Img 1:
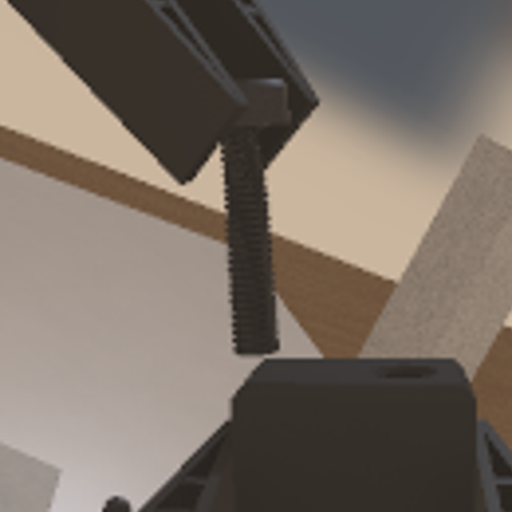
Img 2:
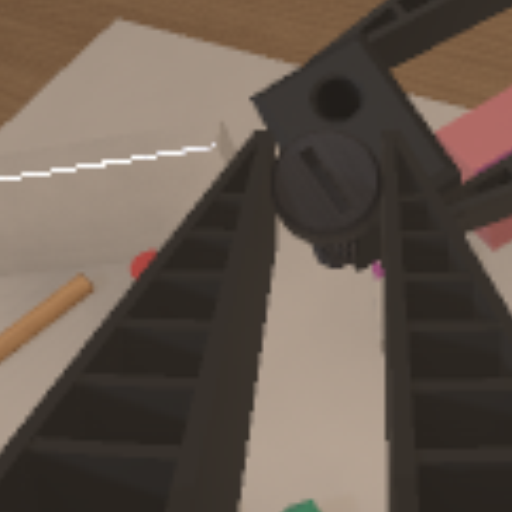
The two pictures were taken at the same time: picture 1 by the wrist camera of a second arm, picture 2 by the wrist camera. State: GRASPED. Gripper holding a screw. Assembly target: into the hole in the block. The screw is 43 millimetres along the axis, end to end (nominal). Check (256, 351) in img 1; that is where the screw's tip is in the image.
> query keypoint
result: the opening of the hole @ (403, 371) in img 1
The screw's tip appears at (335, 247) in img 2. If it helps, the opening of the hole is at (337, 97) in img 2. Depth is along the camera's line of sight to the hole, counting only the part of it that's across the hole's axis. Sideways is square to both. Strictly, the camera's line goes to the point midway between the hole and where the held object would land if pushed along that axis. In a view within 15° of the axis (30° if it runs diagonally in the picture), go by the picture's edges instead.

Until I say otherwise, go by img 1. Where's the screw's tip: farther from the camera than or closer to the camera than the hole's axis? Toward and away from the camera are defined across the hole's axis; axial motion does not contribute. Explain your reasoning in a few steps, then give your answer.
Img 1: tip at (256, 351), hole at (403, 371)
Img 2: tip at (335, 247), hole at (337, 97)
Let g be the gap along the axis, d the offset away from img 1's camera, and s the offset to the right in img 1
s ≈ -22.7 mm
In img 1 it looks 3.2 mm out along the axis: 0.98 g + 0.18 d + 0.01 s = 3.2
In img 2 it looks -8.4 mm across the axis (right is positive): -0.95 d - 0.32 s = -8.4
Solving: g = 0.5 mm, d = 16.5 mm
Answer: Farther
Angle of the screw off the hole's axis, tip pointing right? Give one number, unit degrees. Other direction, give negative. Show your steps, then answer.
Tip at (256, 351)
30 mm back along its center line: (243, 166)
If it were straight, that would be at (254, 166)
The difference has a component of 9.9 px left
At about 6.22 px/mm, that's 9.9 / 6.22 = 1.6 mm
Its rear end leans asin(1.6 / 30) = 3° that way, so its tip points right
Answer: 3
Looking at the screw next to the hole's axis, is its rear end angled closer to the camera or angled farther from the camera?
Closer
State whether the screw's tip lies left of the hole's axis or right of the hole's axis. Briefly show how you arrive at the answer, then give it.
Tip at (256, 351), hole at (403, 371)
Gap along the axis ≈ 0.5 mm
Pushed straight in, it lands at (256, 354)
Its miss has a component of 146.5 px left
Scale that way ≈ 6.46 px/mm
Offset = 146.5 / 6.46 = 22.7 mm
Answer: Left
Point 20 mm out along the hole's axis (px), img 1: (403, 235)
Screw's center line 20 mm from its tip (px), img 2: (331, 220)
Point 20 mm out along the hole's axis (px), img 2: (324, 54)
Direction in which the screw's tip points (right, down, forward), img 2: [0.00, 0.40, 0.92]
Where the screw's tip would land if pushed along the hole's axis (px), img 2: (335, 247)
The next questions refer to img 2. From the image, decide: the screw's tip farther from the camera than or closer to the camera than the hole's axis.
Closer
